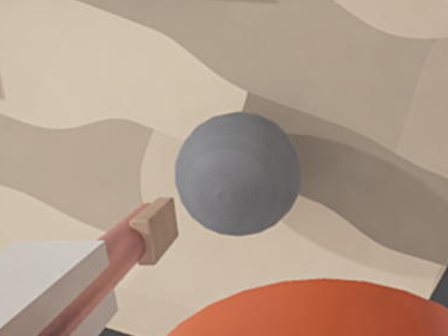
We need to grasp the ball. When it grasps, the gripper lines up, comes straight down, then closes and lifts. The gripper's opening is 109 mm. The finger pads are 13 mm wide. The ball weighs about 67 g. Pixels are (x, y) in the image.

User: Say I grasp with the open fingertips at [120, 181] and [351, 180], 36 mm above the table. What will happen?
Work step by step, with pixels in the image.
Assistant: Way in: clear.
The fingers overlap it by 24 mm from their tips.
Width at the pads: 57 mm
Once gripped, the pads press on it about 10° from head-on.
Weight: about 67 g
Center of mass: [240, 173], 2 mm horizontally from the middle of where it's gripped
The pads can hold that.
Answer: It's held firmly, and lifts cleanly.
